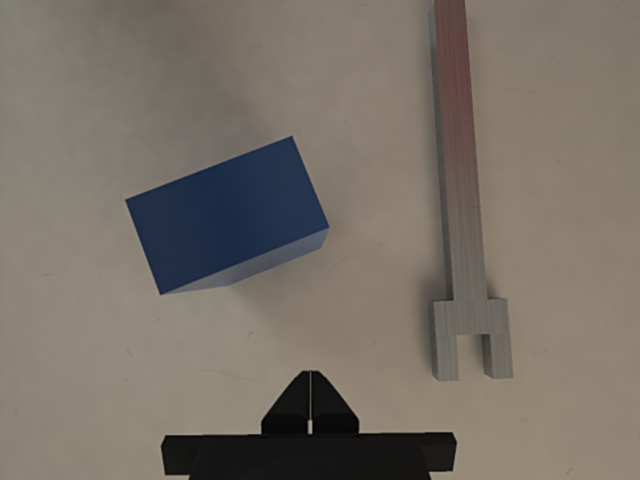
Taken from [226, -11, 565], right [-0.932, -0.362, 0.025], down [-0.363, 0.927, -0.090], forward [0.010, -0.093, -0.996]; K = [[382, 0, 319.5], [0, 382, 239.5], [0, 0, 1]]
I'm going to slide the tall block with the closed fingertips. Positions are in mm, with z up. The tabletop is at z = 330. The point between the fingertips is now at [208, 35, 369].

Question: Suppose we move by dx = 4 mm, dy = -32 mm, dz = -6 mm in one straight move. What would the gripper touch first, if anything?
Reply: Nothing

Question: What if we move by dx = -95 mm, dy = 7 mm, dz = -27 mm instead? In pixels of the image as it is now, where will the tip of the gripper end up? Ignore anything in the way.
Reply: [462, 435]
